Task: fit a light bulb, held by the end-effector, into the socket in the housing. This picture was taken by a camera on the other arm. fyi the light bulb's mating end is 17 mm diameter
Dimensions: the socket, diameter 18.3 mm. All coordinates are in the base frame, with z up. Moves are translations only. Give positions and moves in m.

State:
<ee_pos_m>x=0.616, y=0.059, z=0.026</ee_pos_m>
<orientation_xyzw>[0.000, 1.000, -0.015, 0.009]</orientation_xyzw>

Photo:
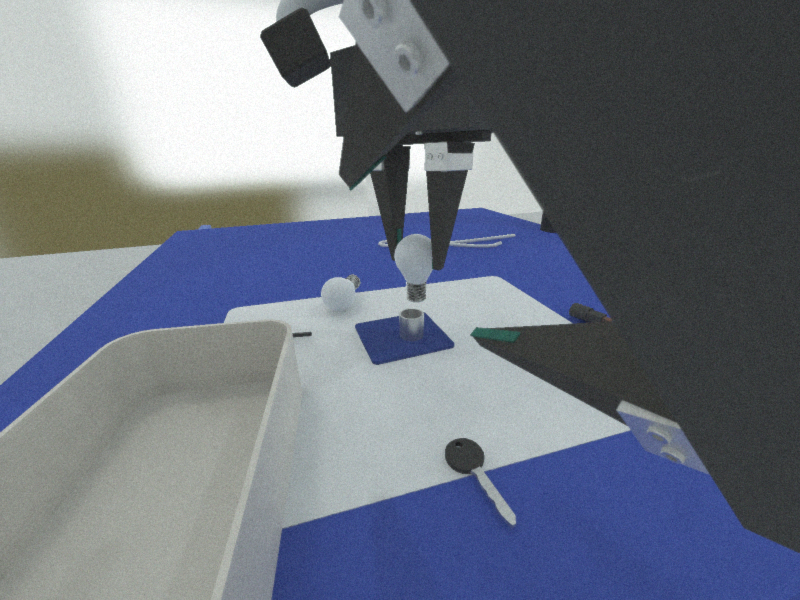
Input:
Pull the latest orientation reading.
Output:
[0.000, 1.000, -0.015, 0.009]
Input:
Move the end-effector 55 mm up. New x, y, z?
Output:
x=0.616, y=0.059, z=0.081
